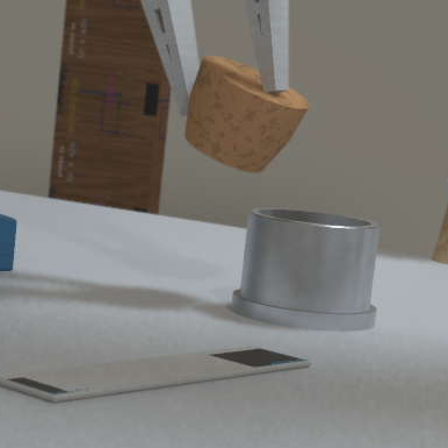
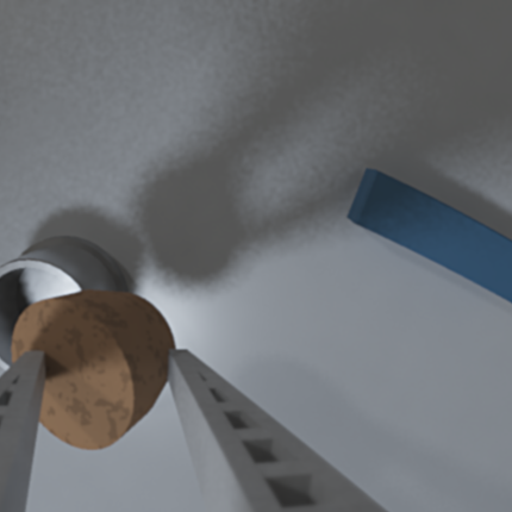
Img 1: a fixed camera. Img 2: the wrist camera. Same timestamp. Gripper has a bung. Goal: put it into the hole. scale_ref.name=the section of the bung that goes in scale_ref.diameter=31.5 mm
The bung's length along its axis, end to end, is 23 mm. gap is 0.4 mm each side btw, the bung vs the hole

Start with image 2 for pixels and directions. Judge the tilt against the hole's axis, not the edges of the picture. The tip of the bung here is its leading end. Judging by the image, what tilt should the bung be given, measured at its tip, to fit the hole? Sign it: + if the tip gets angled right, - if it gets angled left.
-21°
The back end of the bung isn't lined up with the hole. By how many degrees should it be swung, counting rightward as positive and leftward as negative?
+21°
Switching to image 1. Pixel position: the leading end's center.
[224, 152]
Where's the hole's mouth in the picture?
[314, 217]
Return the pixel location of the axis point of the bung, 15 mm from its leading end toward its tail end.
[245, 106]
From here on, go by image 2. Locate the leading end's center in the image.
[131, 343]
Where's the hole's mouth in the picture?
[32, 324]
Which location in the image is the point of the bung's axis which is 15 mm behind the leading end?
[90, 364]
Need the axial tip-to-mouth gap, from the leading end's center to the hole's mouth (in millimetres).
14.3
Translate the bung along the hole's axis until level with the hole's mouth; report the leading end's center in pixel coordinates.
[144, 325]
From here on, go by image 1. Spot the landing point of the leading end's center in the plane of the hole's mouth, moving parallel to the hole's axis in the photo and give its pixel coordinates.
[218, 201]
